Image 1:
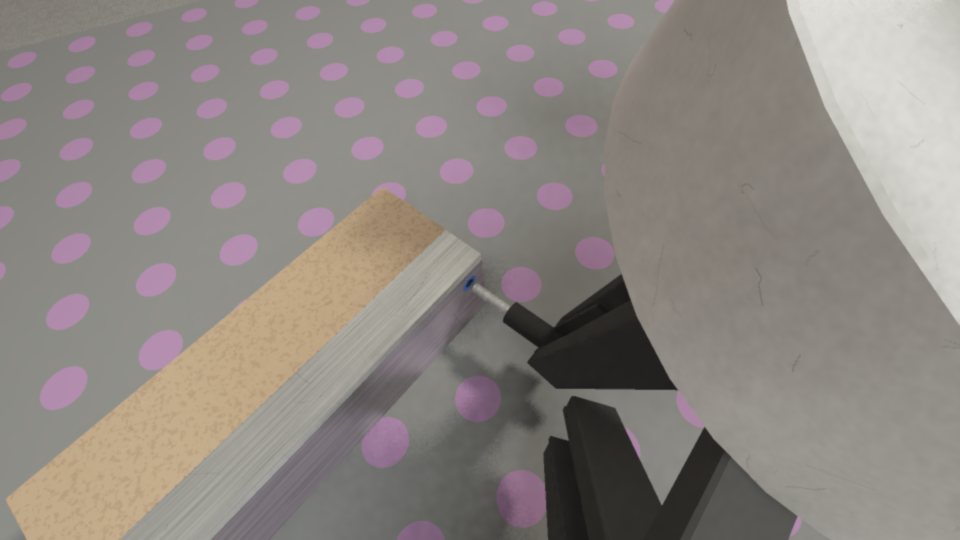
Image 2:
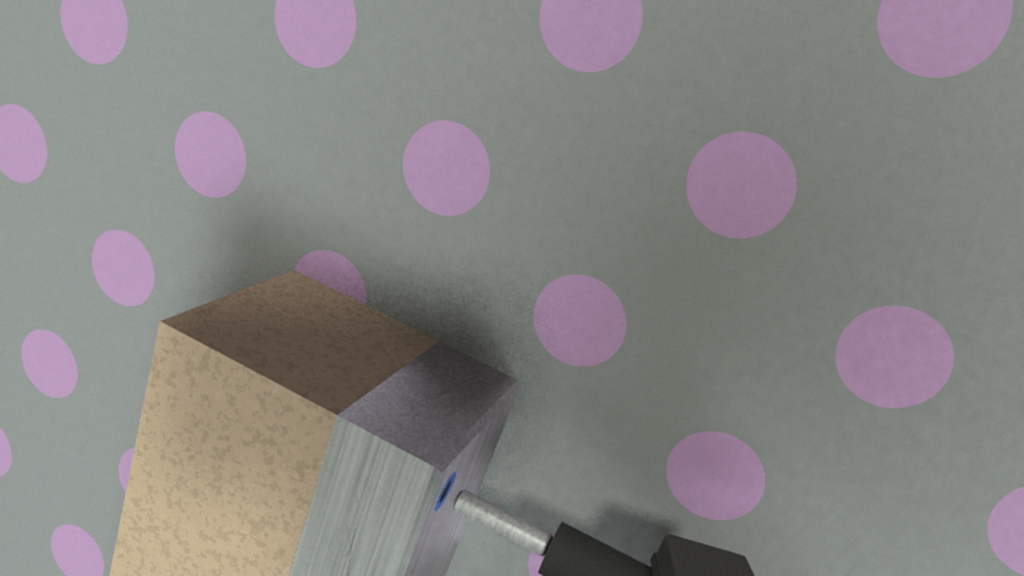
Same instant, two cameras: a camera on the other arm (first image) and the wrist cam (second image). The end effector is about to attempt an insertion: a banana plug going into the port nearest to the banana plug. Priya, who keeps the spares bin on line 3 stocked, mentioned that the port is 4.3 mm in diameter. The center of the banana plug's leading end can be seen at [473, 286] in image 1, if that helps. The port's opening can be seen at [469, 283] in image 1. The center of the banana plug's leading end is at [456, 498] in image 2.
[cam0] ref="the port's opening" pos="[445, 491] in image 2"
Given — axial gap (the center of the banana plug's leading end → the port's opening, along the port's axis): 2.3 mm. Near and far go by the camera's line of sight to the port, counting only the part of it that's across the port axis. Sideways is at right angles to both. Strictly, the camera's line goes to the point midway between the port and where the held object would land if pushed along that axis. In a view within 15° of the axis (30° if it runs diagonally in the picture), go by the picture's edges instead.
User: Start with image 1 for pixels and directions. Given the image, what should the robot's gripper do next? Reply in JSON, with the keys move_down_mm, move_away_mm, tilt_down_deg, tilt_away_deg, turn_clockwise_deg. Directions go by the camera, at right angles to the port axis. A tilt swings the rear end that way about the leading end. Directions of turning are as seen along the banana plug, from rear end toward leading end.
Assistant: {"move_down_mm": -0.1, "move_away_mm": 0.1, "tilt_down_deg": 1, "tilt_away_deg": 0, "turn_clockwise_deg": 0}
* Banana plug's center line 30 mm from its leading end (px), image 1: [536, 330]
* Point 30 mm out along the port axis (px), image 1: [530, 327]
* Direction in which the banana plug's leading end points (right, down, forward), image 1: [-0.78, -0.52, 0.36]
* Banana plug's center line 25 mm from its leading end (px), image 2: [587, 566]
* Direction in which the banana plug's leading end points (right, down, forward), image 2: [-0.89, -0.40, 0.22]
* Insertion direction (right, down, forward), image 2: [-0.89, -0.41, 0.21]
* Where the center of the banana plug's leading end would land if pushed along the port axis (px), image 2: [445, 492]
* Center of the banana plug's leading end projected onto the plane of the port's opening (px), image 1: [469, 283]
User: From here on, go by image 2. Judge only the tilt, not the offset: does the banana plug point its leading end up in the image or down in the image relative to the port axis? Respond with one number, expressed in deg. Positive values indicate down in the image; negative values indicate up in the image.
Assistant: 1
